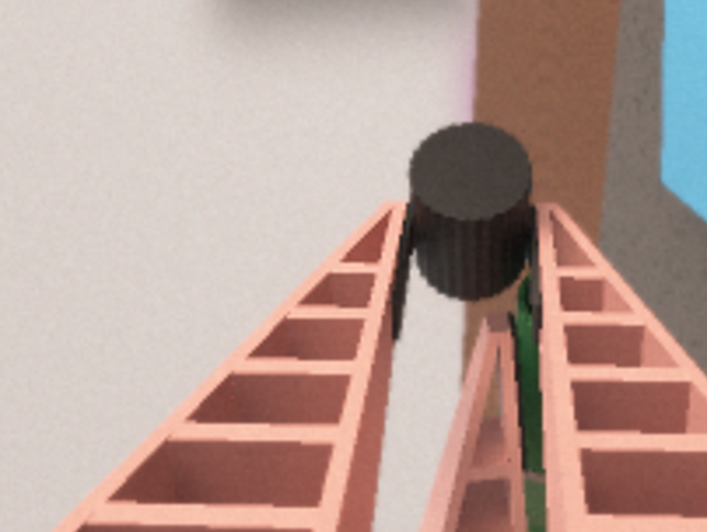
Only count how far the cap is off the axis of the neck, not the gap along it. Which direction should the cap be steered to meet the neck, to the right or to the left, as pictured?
It should be steered to the right.
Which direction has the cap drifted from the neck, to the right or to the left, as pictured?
It has drifted to the left.
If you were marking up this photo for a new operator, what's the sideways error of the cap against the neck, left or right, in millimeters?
Left, 12 mm
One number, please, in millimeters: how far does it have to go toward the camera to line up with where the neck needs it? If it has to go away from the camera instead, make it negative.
+7 mm
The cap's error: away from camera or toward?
Away from the camera.
